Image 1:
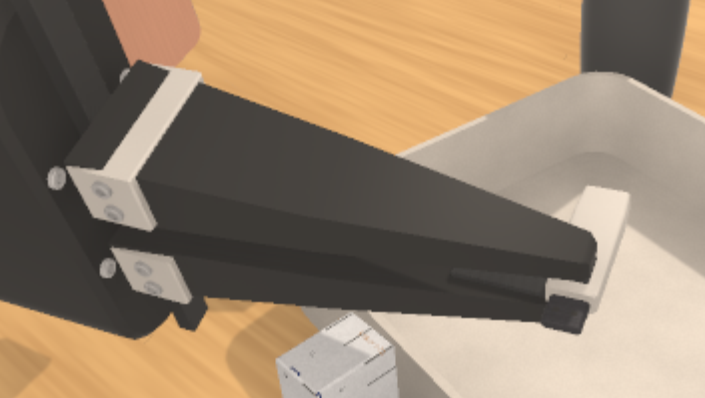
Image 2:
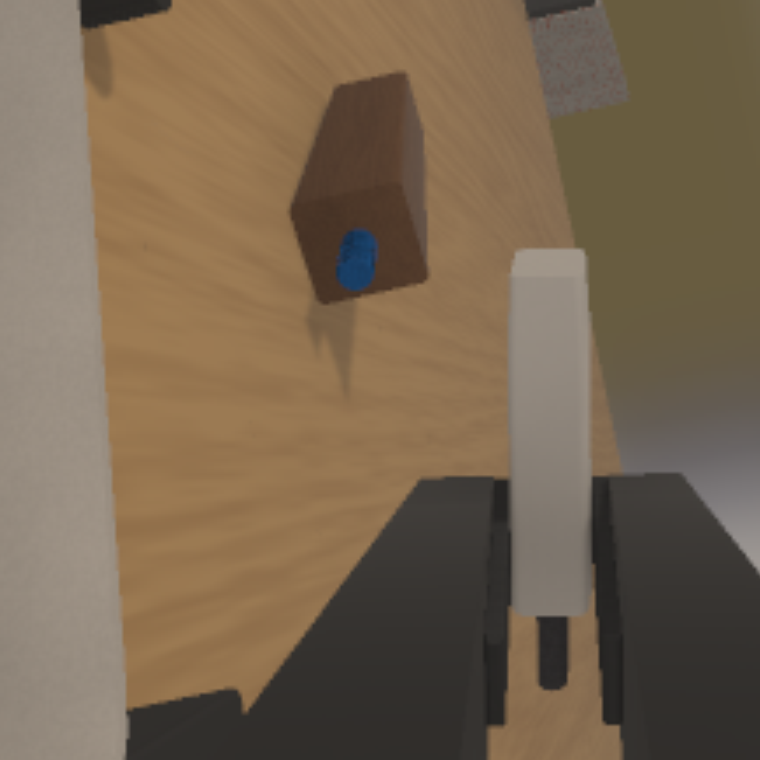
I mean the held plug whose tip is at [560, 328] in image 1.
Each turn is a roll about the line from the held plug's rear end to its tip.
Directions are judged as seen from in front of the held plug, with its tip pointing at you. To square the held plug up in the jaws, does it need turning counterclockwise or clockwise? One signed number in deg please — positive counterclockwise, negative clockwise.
-2
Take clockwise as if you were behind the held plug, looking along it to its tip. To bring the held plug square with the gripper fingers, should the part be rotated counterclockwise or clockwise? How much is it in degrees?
counterclockwise, 2°
